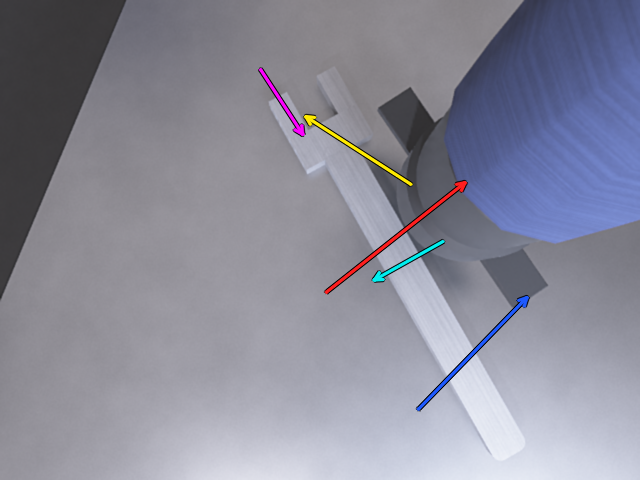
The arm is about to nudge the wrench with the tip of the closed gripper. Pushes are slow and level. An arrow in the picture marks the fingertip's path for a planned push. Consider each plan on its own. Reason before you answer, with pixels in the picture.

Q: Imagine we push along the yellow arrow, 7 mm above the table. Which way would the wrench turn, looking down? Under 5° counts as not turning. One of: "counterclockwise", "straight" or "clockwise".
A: Center of mass: [392, 247]
Path: [410, 184] to [305, 116]
Looking along the push, its line passes 36 mm right of the center of mass.
Pushing on the right turns it counterclockwise.
Answer: counterclockwise

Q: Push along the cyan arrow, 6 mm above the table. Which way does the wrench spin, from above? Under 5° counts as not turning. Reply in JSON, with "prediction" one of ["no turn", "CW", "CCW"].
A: Center of mass: [392, 247]
Path: [443, 241] to [374, 279]
Looking along the push, its line passes 11 mm left of the center of mass.
Pushing on the left turns it clockwise.
Answer: {"prediction": "CW"}
